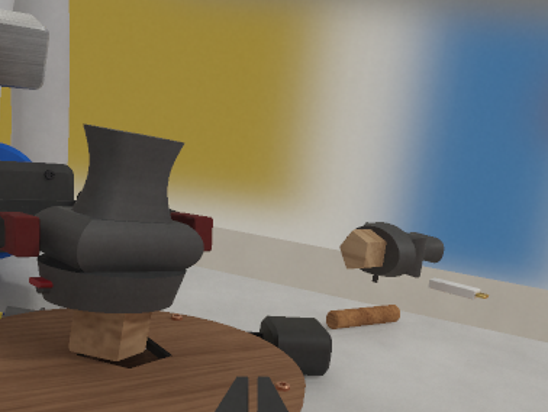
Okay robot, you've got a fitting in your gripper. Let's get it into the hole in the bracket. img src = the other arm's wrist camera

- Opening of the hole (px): (123, 349)
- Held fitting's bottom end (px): (103, 347)
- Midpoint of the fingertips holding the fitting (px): (122, 235)
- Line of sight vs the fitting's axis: 71.5°
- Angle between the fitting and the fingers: 96.1°
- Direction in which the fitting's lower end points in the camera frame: [-0.19, 0.96, 0.22]
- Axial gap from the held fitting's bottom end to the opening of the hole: 1.4 mm
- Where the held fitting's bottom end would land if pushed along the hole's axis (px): (103, 351)
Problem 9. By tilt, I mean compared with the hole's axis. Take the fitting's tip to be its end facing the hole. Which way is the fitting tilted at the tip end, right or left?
Left
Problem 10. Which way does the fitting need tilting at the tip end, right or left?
Right
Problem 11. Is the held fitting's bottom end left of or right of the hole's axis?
Left
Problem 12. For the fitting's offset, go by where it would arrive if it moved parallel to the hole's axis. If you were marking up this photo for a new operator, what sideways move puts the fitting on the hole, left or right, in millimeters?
Right, 7.3 mm
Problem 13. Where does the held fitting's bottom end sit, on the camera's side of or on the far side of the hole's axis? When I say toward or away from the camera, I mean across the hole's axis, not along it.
Camera's side
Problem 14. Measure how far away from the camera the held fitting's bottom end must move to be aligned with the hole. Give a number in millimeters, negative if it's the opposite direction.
2.3
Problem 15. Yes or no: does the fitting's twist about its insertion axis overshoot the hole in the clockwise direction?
No
